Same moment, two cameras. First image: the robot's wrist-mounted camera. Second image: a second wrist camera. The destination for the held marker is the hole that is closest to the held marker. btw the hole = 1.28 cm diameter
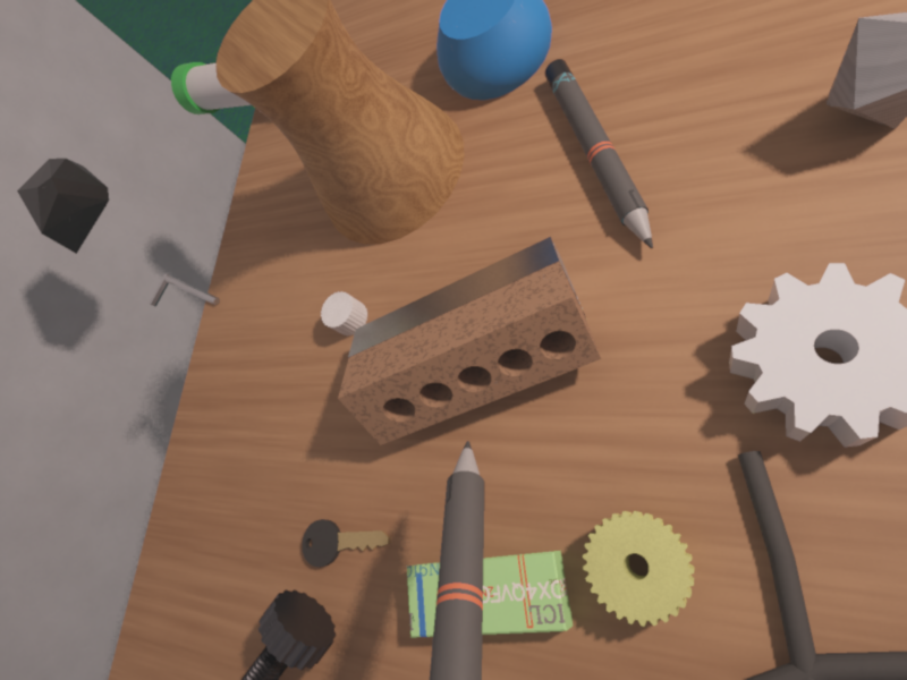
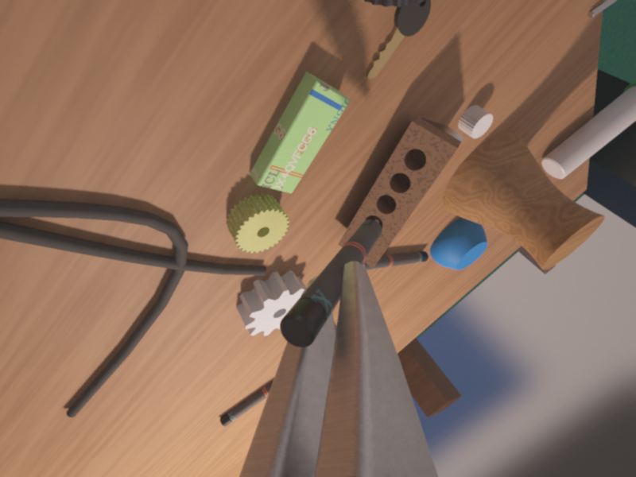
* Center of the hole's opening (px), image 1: [474, 379]
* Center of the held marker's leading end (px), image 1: [467, 442]
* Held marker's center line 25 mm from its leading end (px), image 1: [464, 509]
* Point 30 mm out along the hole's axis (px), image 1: [477, 439]
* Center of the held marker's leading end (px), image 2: [377, 220]
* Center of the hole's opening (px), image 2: [386, 204]
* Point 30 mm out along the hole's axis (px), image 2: [373, 219]
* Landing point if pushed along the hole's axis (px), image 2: [391, 204]
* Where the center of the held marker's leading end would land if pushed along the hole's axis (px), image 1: [465, 376]
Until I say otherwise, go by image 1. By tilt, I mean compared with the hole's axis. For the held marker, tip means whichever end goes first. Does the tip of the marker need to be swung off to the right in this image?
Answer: No.
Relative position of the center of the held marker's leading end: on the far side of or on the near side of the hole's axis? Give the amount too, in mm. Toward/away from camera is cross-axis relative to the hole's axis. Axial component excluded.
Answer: Near side, 1 mm
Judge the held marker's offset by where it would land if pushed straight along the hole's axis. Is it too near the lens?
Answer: Yes
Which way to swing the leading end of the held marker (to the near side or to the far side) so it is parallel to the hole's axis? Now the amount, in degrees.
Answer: 0.0°
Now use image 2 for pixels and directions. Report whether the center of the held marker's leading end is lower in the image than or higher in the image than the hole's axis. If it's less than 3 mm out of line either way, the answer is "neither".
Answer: neither
